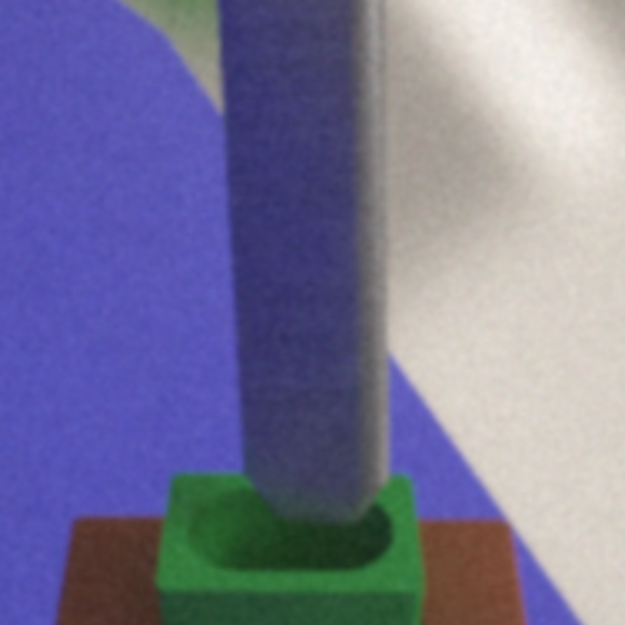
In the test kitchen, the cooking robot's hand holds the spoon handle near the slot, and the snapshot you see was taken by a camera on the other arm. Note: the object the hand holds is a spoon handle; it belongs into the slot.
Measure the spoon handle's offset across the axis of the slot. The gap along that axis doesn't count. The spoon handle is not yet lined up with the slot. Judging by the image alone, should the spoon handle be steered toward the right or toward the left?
Toward the left
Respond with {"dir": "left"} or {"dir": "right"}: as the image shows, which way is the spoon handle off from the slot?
{"dir": "right"}
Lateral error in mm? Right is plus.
2.3 mm
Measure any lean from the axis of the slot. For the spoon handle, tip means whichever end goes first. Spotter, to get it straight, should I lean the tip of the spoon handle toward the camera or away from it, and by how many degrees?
Away from the camera, 23°
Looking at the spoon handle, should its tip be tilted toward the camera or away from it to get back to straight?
away
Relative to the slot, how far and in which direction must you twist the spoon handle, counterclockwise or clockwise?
Twist it 17° counterclockwise.
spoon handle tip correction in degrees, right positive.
-3
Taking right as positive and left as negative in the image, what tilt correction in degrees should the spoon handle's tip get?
-3°
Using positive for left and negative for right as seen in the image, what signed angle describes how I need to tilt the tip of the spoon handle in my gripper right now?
3°
